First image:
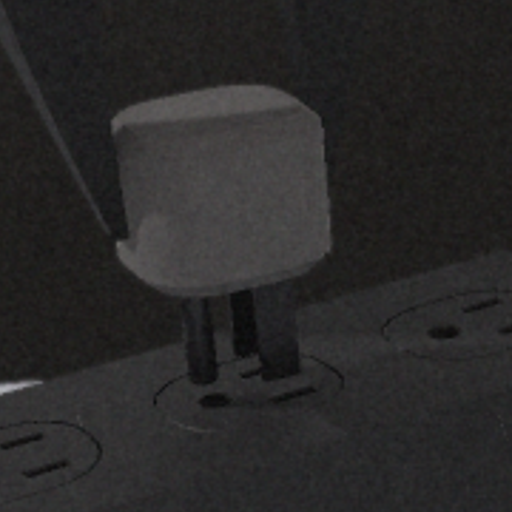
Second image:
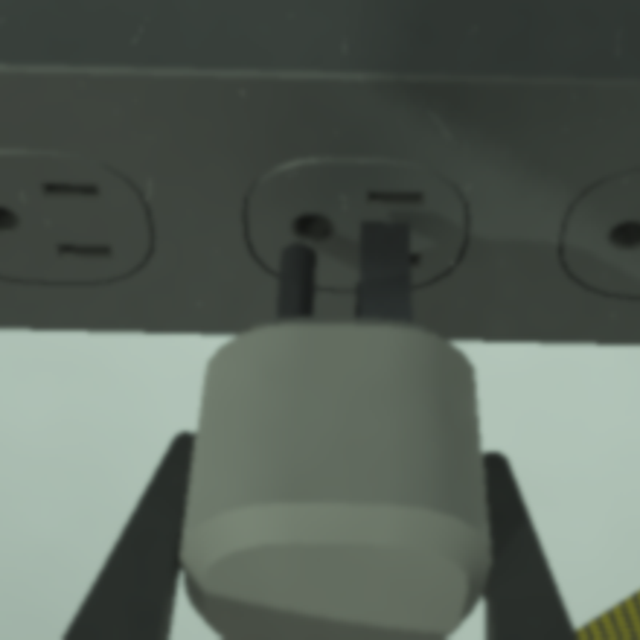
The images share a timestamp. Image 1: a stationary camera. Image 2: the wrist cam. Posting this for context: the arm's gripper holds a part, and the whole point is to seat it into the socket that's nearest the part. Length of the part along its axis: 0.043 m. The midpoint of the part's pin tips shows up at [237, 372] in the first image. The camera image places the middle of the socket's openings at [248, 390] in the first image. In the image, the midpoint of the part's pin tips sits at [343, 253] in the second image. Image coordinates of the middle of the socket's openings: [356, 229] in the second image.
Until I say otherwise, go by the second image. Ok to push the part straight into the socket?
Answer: Not yet. Roll the part 3 degrees anticlockwise, as seen from its back end. Shift the part 2 mm to the right. Then slide it straight in.
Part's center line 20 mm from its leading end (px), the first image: [224, 255]
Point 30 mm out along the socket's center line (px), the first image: [224, 215]
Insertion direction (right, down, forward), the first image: [0.13, 0.86, 0.49]
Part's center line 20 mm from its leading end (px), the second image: [339, 393]
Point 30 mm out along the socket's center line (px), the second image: [346, 442]
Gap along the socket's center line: 4 mm
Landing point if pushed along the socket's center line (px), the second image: [344, 230]
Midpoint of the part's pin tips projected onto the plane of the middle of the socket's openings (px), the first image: [240, 393]

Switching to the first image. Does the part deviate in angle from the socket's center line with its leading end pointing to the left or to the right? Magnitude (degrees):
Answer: 1 degree left

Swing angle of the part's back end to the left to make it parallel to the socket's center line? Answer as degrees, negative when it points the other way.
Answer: 1

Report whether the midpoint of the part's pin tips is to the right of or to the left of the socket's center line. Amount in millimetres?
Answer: 1 mm left

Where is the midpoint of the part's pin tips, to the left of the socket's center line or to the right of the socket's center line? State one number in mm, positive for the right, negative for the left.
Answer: -1
